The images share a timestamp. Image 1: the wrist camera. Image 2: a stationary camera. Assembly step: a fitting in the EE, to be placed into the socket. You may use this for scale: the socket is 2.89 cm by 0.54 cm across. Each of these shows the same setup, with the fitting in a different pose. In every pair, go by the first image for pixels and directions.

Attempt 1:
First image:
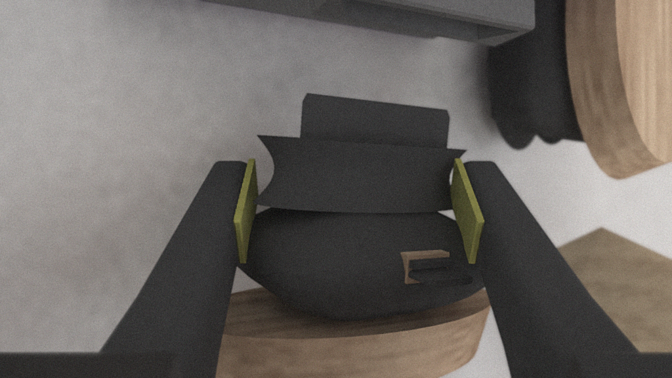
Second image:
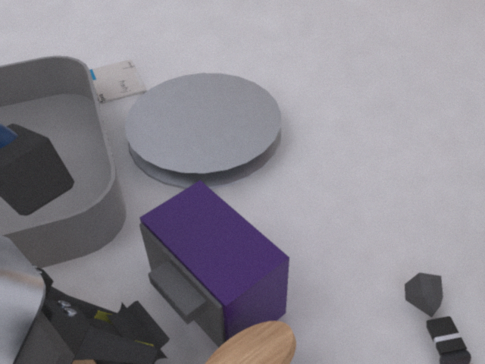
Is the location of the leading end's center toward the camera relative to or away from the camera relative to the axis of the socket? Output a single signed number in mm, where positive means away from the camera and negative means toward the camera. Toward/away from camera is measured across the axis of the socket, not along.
10.0
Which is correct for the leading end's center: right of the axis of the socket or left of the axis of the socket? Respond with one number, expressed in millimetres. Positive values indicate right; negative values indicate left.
-7.9
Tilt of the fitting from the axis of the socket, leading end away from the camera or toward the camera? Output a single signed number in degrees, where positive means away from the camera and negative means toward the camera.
-8.7

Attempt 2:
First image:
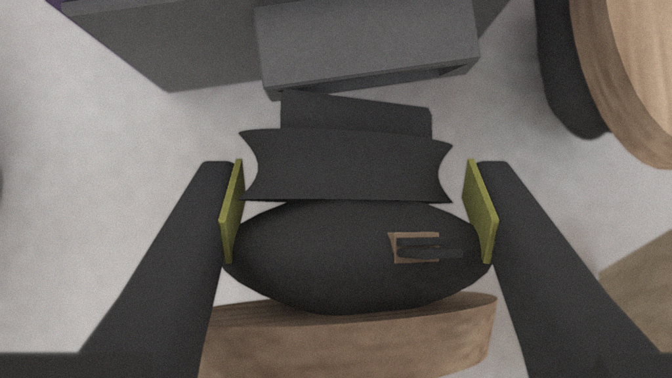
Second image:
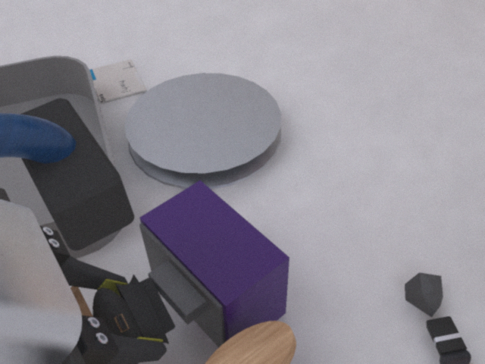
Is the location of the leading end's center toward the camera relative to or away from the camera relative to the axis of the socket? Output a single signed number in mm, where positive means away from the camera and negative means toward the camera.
4.5
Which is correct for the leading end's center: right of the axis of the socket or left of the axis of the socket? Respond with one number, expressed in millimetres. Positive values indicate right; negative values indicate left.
-3.1
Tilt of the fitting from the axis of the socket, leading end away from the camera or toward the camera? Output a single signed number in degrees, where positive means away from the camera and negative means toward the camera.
0.7
